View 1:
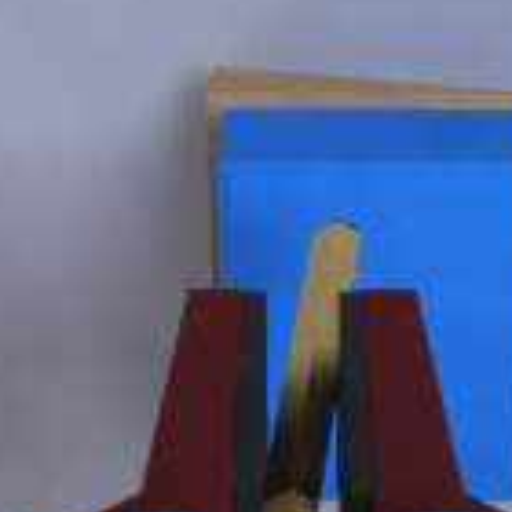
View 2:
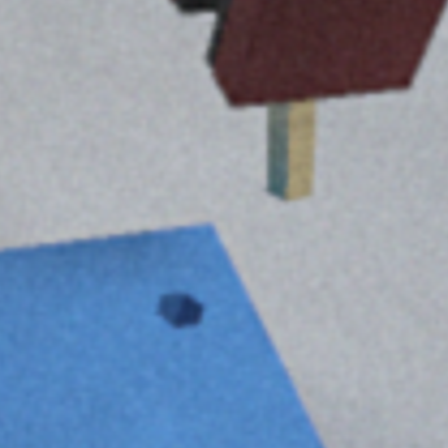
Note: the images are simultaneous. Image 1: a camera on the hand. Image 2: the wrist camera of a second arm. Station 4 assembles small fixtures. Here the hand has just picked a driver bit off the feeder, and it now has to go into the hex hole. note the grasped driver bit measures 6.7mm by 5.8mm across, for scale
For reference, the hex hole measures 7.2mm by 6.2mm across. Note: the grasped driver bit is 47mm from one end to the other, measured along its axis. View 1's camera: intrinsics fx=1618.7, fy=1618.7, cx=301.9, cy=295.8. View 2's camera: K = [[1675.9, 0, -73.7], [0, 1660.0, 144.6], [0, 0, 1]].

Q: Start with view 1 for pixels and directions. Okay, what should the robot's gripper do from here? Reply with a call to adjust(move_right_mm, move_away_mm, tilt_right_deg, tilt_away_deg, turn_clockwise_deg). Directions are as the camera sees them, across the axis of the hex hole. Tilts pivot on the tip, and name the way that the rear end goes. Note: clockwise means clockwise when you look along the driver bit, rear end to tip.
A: adjust(-0.1, 11.2, 8, -9, 0)
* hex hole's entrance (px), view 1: (337, 240)
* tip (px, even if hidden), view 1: (338, 240)
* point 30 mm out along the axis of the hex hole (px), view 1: (341, 351)
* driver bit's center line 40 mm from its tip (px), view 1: (297, 464)
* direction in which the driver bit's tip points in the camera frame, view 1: [0.13, -0.62, 0.77]
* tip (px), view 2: (290, 188)
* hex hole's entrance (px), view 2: (180, 309)
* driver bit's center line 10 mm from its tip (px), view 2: (291, 128)
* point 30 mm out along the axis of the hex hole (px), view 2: (224, 153)
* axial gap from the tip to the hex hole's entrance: 21.5 mm
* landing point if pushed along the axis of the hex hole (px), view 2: (254, 296)
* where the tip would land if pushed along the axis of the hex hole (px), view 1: (335, 168)
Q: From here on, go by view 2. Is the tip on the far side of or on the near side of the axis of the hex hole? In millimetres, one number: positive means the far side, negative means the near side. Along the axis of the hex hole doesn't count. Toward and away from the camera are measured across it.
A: +6.5
